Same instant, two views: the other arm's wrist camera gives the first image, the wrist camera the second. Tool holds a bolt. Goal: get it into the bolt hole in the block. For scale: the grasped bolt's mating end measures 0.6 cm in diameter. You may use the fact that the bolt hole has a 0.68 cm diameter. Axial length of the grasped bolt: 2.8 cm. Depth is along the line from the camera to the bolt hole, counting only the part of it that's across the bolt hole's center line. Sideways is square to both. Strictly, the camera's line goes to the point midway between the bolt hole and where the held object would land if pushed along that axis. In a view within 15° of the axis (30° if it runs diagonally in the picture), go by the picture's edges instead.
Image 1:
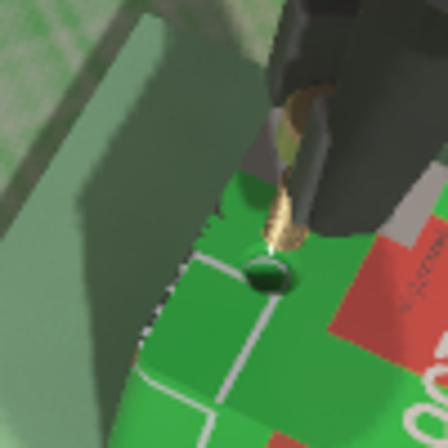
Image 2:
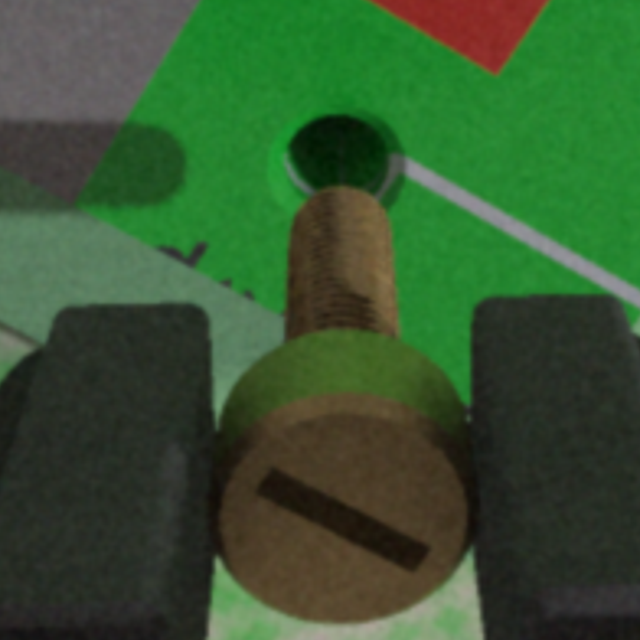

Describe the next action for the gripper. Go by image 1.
It's lined up and straight, so push it straight in.

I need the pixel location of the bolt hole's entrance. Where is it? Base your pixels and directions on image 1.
(270, 268)

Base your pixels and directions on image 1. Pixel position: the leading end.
(284, 234)

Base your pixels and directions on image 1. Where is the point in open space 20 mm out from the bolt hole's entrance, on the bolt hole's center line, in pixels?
(301, 189)

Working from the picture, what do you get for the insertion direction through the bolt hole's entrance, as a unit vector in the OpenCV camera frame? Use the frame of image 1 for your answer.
[-0.01, 0.51, 0.86]

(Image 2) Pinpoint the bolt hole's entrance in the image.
(337, 169)

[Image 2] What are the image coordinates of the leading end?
(340, 230)

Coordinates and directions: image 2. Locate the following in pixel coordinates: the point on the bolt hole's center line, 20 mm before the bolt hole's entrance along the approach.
(338, 322)

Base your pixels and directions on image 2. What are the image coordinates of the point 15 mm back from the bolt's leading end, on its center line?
(341, 363)

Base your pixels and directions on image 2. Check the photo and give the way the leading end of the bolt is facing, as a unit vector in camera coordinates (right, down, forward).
[-0.06, -0.31, 0.95]

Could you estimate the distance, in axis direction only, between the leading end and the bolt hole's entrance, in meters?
0.0091

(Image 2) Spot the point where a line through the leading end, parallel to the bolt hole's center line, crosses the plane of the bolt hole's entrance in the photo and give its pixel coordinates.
(339, 169)

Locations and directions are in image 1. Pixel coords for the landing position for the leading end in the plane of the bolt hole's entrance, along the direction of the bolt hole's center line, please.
(270, 269)
